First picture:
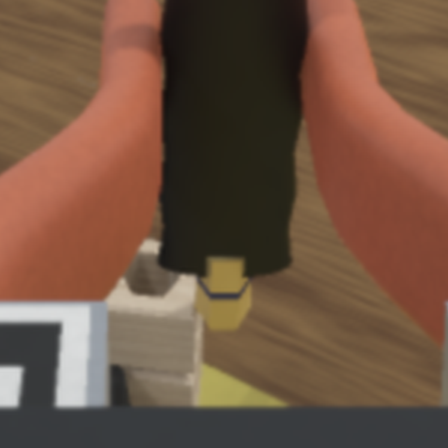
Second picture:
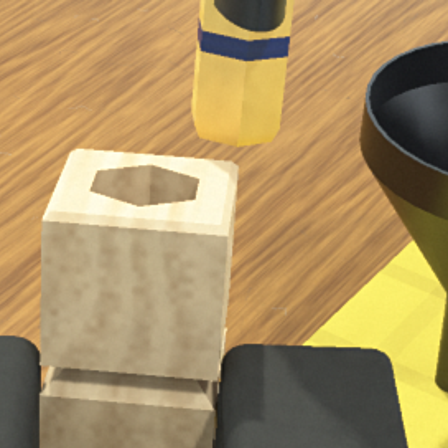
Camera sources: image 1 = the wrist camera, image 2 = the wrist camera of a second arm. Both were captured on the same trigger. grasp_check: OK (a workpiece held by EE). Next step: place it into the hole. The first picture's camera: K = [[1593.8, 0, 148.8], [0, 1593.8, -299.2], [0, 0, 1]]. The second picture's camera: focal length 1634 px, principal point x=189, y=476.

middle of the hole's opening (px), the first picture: x=150, y=274
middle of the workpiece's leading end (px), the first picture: x=222, y=312
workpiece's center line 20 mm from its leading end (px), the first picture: x=228, y=171
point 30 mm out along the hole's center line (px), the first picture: x=152, y=52
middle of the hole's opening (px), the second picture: x=145, y=184
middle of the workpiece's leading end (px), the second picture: x=233, y=132
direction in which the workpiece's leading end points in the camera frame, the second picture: [-0.08, 0.86, 0.50]
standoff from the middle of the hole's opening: 0.6 mm
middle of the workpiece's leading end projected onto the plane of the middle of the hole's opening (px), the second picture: x=232, y=143
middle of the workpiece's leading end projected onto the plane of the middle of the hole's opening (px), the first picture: x=222, y=316

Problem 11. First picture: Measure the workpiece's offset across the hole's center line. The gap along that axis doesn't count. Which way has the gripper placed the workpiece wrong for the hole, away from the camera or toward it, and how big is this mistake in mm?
Toward the camera, 4.9 mm.

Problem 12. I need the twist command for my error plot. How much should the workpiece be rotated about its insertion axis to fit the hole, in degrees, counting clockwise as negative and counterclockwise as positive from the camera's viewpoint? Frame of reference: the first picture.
-8°

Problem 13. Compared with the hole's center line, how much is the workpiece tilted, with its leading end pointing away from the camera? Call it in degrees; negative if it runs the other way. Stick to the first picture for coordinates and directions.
1

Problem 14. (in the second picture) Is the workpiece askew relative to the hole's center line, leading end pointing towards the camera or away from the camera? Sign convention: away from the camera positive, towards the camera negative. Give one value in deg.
0
